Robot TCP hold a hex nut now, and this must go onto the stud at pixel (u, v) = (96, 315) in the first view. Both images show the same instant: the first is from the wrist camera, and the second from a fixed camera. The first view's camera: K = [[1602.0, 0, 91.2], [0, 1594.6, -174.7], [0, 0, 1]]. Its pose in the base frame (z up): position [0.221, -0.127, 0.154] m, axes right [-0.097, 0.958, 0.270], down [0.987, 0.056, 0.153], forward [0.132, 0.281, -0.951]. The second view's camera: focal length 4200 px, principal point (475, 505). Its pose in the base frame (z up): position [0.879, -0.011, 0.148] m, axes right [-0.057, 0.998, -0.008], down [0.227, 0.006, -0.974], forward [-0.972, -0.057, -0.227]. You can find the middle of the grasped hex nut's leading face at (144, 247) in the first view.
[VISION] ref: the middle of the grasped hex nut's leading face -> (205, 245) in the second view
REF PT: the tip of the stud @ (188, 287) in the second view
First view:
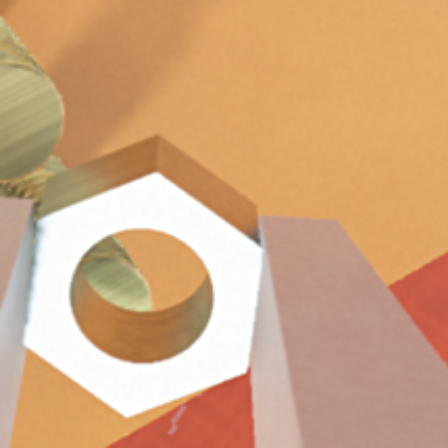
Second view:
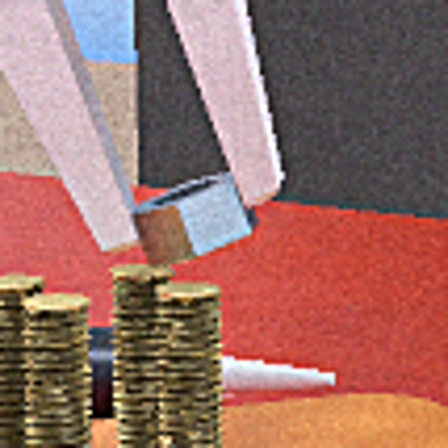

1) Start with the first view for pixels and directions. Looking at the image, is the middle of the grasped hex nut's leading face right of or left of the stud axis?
Right

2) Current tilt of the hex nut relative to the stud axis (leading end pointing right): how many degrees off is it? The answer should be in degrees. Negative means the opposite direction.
19

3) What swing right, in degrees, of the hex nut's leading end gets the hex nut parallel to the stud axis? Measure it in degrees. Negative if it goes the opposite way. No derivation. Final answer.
-19

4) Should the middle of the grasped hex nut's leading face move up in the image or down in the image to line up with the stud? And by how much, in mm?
Down, 7.6 mm

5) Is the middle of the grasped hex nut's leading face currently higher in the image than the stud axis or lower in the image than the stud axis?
Higher

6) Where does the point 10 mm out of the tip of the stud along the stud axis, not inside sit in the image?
(133, 375)

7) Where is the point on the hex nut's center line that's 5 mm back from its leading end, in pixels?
(142, 275)

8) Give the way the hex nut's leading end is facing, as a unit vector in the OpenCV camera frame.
[0.06, -0.16, 0.99]

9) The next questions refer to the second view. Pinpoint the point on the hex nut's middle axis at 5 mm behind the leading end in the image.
(193, 214)

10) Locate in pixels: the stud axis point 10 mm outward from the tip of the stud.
(186, 219)

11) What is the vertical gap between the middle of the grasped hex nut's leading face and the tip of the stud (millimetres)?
4.9 mm

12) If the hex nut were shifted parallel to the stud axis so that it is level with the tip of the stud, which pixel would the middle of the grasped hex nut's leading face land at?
(205, 278)

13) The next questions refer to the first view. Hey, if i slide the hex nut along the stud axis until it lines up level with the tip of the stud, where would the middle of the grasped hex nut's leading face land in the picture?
(125, 222)

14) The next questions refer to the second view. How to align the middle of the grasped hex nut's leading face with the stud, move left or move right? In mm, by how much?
Left, 2.6 mm

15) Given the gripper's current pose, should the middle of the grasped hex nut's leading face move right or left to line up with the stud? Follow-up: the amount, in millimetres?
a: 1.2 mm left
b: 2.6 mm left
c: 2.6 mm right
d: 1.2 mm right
b
